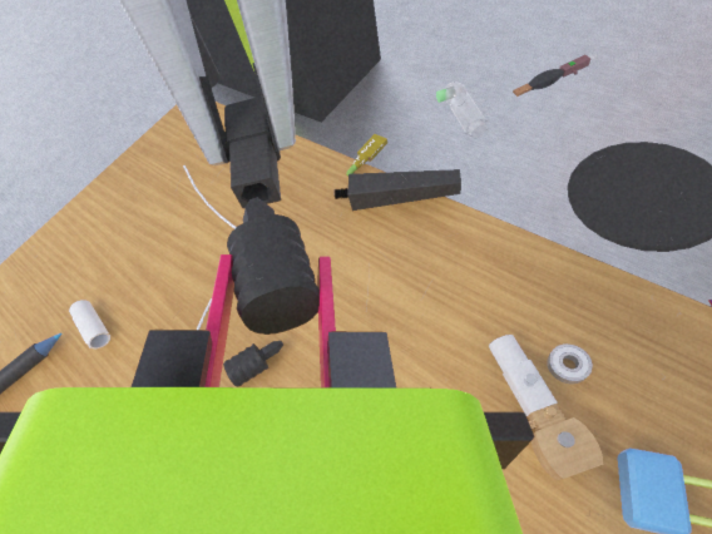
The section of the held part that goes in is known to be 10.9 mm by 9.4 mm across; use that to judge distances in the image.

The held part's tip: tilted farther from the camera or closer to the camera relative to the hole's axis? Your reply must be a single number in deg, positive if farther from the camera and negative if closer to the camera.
13

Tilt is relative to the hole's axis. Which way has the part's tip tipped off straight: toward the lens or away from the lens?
Away from the lens, by 13°.

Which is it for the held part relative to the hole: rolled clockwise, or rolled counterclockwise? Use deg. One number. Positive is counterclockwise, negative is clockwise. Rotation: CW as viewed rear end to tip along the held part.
0

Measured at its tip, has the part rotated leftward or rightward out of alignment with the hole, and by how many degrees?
Leftward, 6°

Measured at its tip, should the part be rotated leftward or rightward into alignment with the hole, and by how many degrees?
Rightward, 6°

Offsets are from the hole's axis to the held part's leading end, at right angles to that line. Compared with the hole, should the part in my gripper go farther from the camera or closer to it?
It should go farther from the camera.

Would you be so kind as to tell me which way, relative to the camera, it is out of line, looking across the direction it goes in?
Toward the camera

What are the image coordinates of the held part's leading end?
[255, 202]

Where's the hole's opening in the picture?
[256, 194]

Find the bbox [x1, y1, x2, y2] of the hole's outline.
[241, 184, 271, 203]

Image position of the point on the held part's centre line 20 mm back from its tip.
[265, 242]

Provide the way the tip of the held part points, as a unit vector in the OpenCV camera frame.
[-0.24, -0.72, 0.65]

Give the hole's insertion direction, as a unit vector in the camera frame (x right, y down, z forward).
[-0.12, -0.87, 0.49]

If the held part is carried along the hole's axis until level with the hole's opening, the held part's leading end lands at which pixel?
[254, 189]
